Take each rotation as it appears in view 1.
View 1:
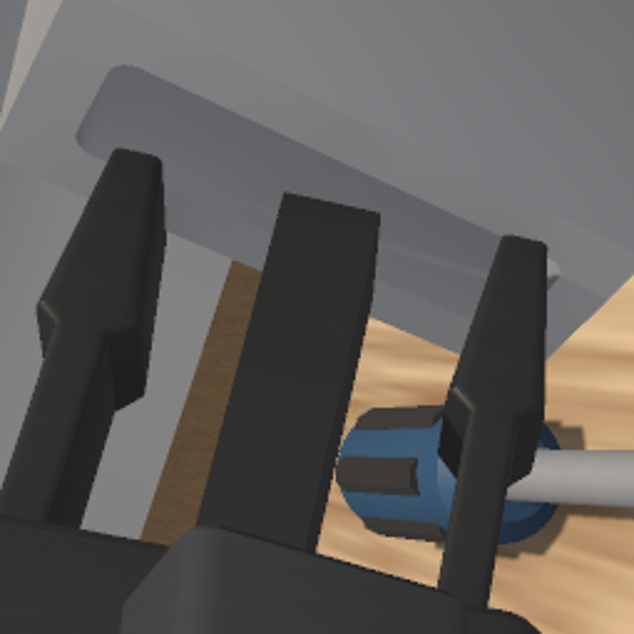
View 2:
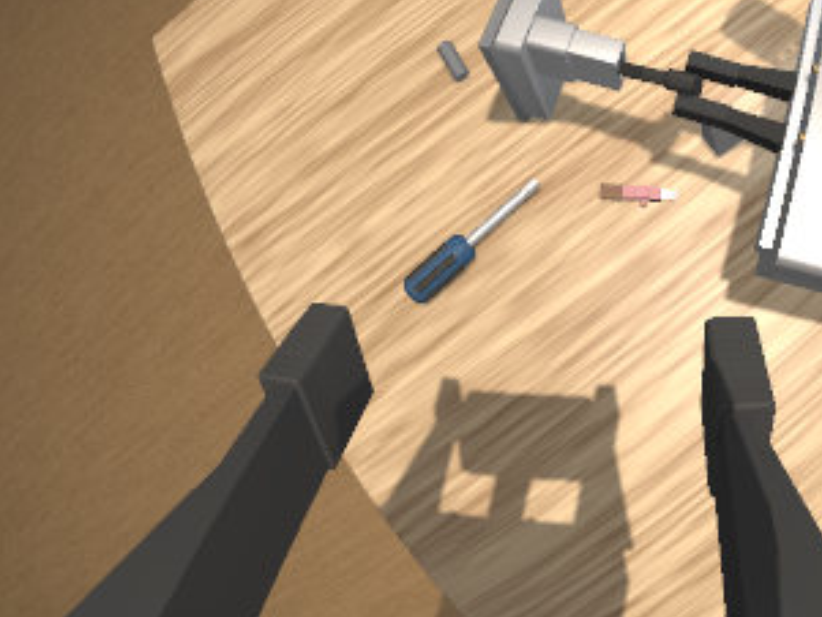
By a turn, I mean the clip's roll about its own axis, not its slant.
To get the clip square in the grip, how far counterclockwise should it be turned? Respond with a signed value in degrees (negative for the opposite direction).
-23
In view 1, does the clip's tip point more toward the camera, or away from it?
Away
